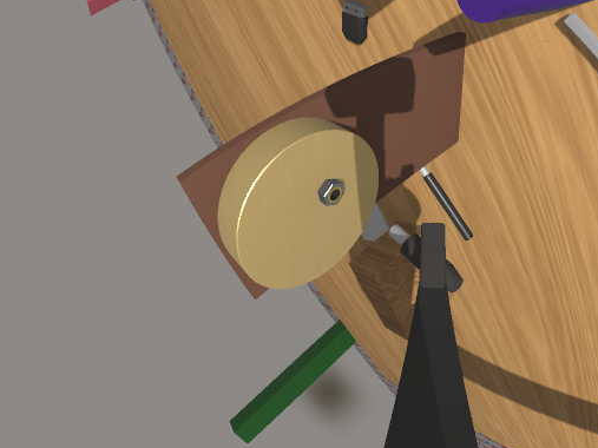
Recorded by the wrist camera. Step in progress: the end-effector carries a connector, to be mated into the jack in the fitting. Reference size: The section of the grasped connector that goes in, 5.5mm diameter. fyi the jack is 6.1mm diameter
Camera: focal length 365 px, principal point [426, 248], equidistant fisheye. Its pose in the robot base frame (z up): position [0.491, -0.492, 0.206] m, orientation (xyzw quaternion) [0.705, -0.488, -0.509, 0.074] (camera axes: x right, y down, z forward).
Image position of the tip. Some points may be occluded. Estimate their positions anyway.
[392, 229]

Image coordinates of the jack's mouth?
[335, 194]

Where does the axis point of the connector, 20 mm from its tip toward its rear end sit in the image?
[425, 258]

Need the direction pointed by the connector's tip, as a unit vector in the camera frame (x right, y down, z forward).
[-0.67, -0.58, 0.46]

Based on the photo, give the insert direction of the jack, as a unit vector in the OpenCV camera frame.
[-0.76, -0.51, 0.39]

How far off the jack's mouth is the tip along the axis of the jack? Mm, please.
38 mm

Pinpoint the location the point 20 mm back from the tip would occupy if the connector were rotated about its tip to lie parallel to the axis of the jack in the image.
[430, 254]

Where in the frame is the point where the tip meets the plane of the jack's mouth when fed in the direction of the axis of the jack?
[334, 189]

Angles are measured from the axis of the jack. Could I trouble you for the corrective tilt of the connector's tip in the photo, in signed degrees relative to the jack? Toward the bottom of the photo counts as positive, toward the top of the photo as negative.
+6°

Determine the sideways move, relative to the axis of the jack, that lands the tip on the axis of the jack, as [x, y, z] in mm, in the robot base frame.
[-3.0, 0.0, 0.4]

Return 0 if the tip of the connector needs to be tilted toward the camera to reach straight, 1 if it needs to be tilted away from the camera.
0

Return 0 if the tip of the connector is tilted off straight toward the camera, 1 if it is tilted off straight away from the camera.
1

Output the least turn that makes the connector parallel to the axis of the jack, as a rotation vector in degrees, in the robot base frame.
[8, 0, -1]

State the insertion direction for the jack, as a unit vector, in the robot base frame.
[0.00, 1.00, 0.00]

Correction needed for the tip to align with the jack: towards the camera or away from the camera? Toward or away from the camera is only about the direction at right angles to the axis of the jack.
Away

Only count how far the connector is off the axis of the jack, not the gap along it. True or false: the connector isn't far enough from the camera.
True
